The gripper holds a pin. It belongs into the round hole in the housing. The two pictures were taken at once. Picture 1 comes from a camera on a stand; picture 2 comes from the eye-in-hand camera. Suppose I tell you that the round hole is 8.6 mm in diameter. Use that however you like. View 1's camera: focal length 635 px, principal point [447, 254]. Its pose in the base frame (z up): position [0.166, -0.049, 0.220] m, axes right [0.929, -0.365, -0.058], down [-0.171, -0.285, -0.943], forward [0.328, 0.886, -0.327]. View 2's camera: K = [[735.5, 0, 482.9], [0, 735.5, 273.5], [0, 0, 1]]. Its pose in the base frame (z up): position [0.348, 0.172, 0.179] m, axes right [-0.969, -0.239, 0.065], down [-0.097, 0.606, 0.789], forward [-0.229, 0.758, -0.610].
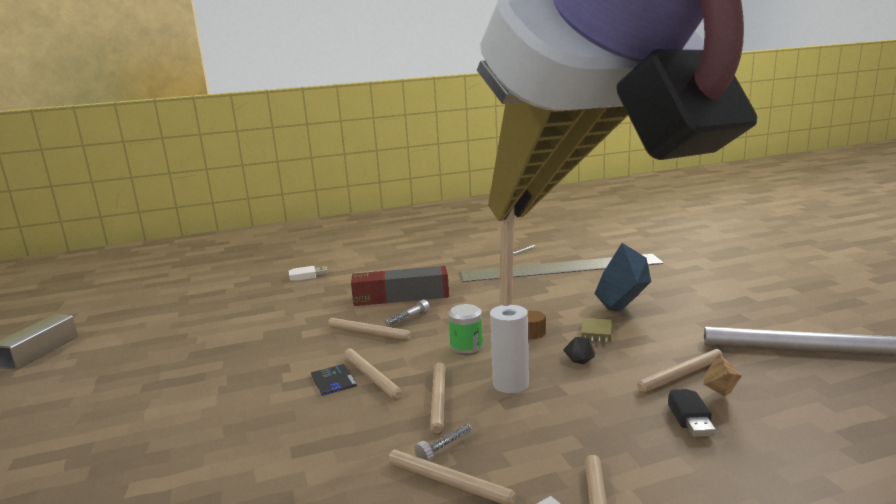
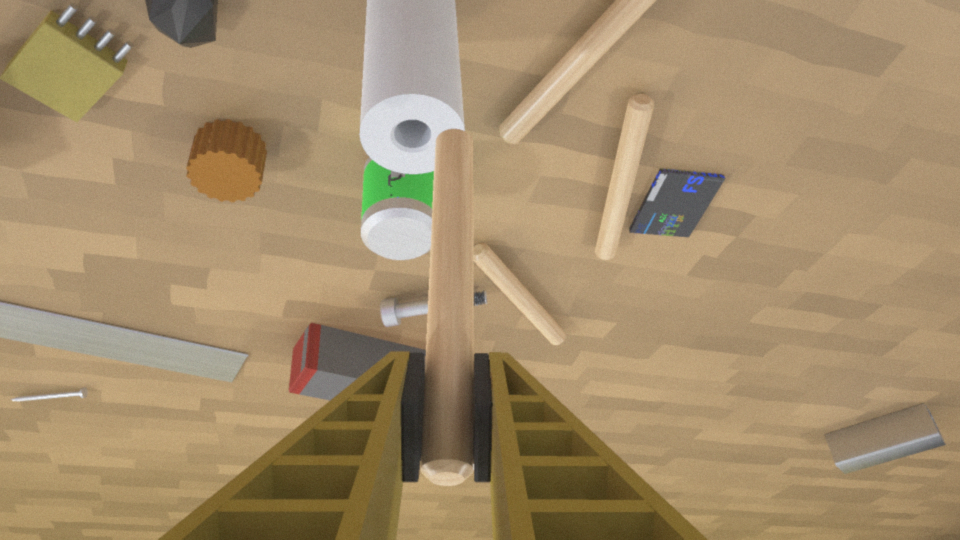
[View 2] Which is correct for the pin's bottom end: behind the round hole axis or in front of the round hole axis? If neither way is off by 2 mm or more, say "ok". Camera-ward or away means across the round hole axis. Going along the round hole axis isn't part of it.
In front

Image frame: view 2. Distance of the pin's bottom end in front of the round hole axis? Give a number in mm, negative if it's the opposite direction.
8.8

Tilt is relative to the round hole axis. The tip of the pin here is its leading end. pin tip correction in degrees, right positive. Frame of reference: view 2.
-3

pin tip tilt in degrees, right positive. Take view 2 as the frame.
3

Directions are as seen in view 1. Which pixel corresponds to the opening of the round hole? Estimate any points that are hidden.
[508, 312]

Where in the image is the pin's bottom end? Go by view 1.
[505, 304]

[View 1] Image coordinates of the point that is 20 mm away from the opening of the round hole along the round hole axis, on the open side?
[507, 283]

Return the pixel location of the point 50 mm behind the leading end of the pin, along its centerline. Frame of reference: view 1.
[507, 225]

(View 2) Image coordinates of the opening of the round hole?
[412, 136]

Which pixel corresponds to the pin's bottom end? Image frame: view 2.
[454, 138]

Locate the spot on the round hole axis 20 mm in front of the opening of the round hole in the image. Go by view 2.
[413, 200]

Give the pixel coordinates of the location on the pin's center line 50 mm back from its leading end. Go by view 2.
[450, 340]

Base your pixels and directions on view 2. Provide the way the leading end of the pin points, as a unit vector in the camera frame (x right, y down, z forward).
[-0.01, -0.79, 0.62]

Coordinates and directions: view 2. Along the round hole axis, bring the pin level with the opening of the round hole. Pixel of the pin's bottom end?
[452, 104]

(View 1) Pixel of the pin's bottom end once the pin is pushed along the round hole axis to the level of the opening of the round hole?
[506, 320]

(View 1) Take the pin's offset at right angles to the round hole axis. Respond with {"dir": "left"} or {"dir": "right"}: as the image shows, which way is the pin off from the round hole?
{"dir": "left"}

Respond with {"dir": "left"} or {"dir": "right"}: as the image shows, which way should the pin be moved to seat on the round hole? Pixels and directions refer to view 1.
{"dir": "right"}
